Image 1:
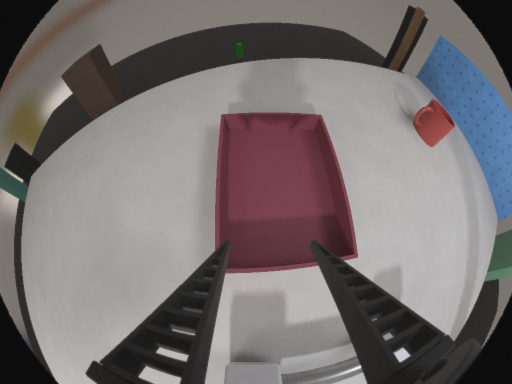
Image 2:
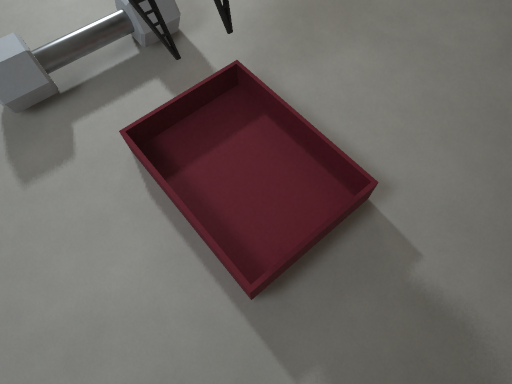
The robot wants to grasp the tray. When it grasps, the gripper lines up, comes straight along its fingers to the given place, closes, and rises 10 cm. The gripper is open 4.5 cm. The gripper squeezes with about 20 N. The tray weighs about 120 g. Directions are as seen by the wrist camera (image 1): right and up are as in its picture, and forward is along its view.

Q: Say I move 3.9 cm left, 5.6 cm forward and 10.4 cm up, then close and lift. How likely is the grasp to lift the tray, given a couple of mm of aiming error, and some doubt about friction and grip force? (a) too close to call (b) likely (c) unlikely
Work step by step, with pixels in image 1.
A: Open fingertips: (200, 113) and (247, 111)
Their height above the table: 6.9 cm
Way in: clear.
Between the pads: nothing. They close 4.6 cm short of it.
Answer: c
